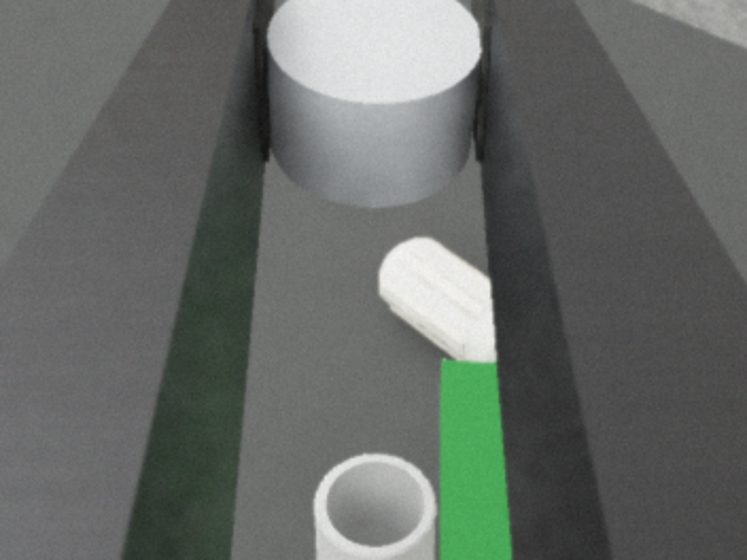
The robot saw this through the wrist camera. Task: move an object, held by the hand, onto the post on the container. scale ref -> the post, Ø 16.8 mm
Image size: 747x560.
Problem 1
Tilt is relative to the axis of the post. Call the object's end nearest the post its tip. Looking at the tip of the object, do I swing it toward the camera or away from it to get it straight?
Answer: Toward
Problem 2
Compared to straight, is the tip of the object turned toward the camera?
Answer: No
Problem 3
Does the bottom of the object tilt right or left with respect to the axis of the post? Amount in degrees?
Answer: Left, 2.2 degrees
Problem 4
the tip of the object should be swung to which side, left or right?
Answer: right
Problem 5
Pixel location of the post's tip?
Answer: (375, 502)
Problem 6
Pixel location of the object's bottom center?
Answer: (370, 139)
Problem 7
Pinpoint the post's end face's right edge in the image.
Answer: (435, 502)
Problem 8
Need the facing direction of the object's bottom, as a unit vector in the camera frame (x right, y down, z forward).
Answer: [-0.04, 0.80, 0.60]
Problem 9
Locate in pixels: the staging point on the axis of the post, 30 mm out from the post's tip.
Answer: (374, 351)
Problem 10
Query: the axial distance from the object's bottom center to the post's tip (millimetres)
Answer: 63.8 mm
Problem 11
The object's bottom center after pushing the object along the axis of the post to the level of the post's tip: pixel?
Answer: (373, 506)
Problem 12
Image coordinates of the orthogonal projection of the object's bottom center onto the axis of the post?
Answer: (372, 136)
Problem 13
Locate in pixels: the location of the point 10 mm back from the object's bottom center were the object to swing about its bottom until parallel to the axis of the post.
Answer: (369, 63)
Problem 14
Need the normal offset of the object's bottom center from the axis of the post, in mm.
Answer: 0.6 mm
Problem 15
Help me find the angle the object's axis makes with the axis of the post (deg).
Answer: 4.0 degrees
